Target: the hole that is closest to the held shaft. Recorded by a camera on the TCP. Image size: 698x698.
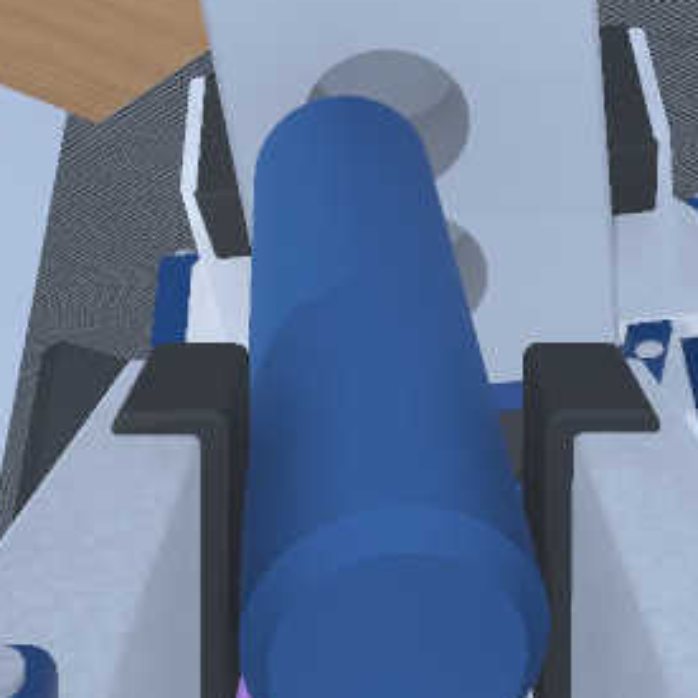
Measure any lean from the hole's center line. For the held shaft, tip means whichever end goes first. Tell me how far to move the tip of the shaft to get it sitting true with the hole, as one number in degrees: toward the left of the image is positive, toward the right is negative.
-4°

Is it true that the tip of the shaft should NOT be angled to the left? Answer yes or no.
yes

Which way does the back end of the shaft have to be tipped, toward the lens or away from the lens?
Away from the lens

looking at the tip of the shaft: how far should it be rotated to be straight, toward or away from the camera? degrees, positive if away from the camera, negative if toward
-9°

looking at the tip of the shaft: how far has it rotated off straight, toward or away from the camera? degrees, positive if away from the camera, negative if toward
+9°

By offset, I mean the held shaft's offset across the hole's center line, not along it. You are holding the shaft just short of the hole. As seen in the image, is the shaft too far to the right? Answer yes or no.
No

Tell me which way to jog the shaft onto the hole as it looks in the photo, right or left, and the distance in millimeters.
Right, 5.5 millimeters

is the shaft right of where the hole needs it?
no
